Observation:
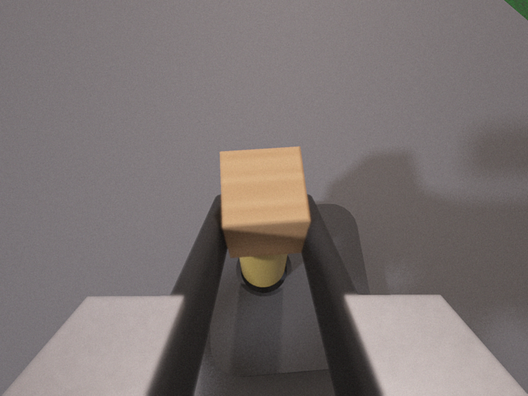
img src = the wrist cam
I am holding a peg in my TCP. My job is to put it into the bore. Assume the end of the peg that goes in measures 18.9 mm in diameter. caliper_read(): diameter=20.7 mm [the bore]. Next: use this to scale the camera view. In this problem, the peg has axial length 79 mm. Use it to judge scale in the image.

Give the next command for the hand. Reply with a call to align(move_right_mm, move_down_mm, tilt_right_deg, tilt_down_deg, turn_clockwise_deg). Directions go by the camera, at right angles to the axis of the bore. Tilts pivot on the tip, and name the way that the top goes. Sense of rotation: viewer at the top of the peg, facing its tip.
align(0.4, 0.1, 0, 0, 0)
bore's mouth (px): [263, 268]
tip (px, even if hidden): [263, 266]
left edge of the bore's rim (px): [240, 268]
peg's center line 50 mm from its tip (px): [263, 224]
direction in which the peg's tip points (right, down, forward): [-0.01, 0.42, 0.91]
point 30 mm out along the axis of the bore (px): [263, 247]
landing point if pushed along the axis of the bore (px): [263, 268]
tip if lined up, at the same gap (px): [263, 266]
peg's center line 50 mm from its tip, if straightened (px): [262, 225]
